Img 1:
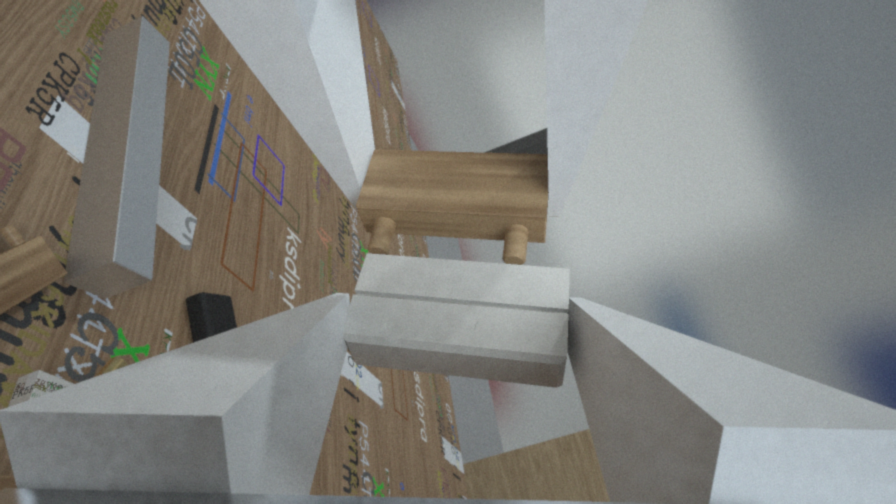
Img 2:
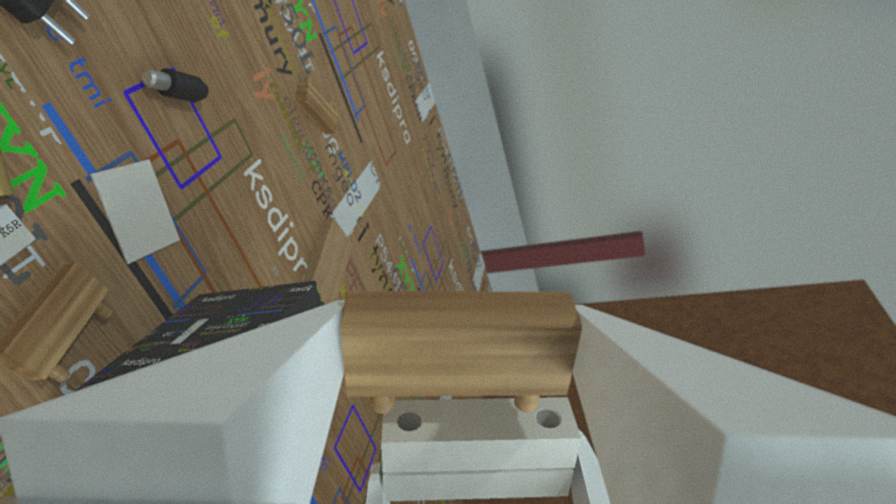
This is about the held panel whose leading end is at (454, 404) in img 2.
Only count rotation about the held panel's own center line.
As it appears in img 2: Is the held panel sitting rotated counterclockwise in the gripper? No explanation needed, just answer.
yes
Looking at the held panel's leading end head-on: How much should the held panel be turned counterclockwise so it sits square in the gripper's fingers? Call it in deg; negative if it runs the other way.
3
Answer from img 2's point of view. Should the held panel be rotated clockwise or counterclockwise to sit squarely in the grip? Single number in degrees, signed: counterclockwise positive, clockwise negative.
-3
